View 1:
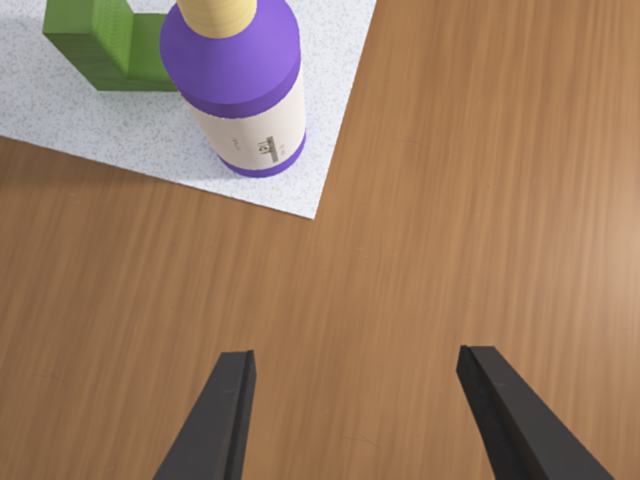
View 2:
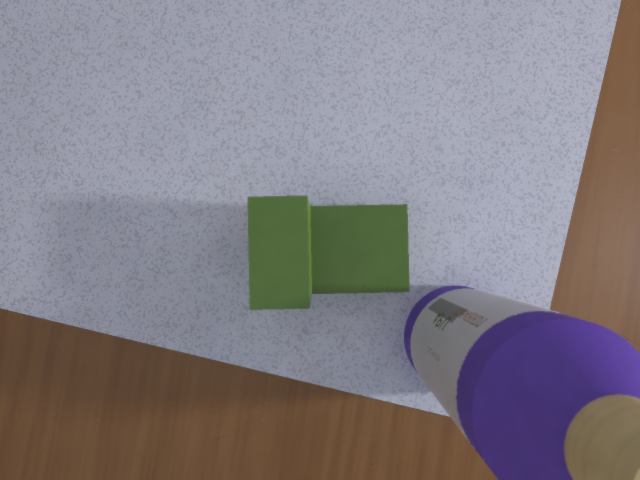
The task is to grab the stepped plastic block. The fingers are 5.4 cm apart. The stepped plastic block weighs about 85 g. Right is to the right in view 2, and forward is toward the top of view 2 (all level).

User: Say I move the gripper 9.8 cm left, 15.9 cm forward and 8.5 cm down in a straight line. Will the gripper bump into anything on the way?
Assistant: Yes
